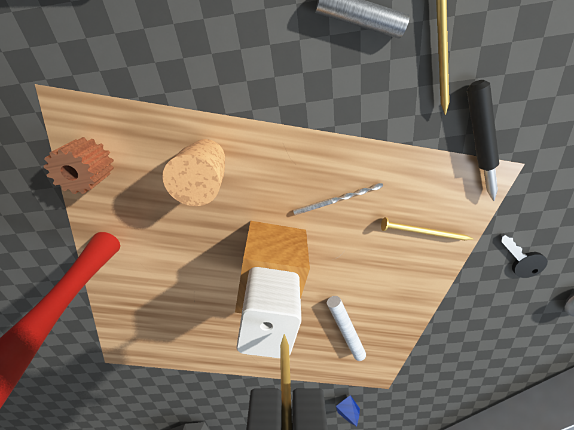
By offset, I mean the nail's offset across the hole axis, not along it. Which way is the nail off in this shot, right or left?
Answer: It's off to the right.
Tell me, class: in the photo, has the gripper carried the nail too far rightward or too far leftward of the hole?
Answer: It has carried it too far rightward.
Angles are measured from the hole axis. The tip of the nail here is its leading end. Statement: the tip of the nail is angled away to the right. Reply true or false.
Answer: false
